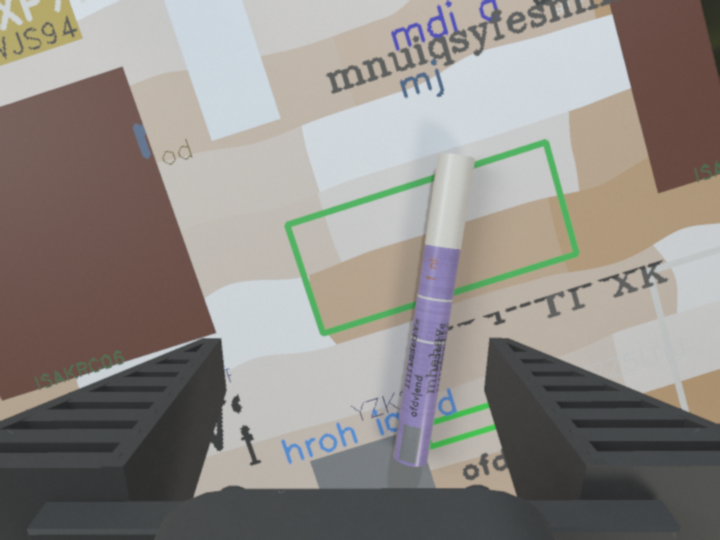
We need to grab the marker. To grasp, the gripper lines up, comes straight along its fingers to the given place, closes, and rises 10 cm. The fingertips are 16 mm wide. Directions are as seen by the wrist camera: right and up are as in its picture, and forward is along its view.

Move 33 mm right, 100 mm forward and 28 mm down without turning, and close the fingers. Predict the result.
It's held firmly, and lifts cleanly.

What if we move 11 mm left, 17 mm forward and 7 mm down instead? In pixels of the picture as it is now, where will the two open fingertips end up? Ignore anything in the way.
[202, 379] and [435, 378]

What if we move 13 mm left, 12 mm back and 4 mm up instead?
[156, 358] and [445, 358]

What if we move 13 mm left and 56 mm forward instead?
[230, 337] and [415, 336]

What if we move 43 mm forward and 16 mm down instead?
[256, 386] and [456, 386]

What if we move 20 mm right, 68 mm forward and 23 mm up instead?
[321, 275] and [495, 275]

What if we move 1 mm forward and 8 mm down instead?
[225, 393] and [485, 392]

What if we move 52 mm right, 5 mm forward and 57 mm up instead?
[419, 152] and [671, 152]
